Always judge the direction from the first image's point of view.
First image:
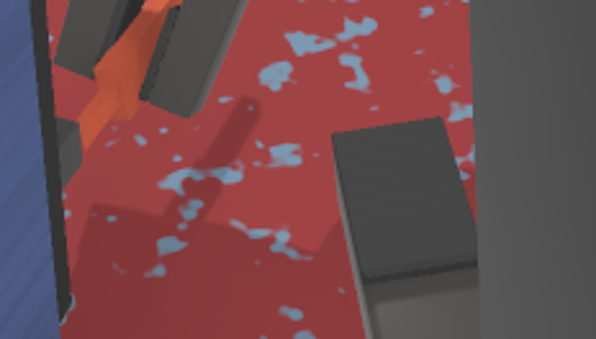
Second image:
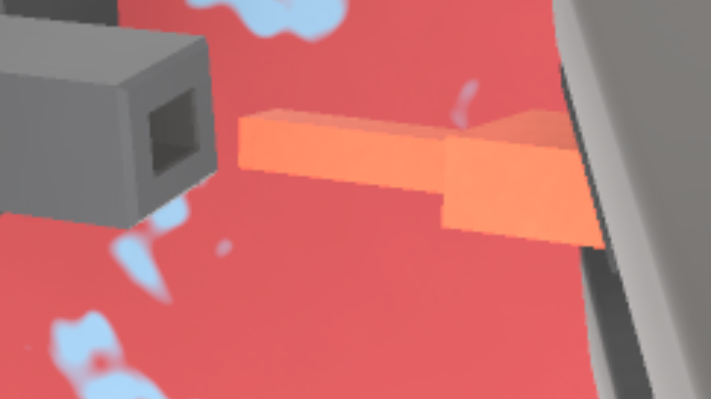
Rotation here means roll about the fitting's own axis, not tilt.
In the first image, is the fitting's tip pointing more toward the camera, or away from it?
toward
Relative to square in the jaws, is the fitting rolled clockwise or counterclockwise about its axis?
counterclockwise
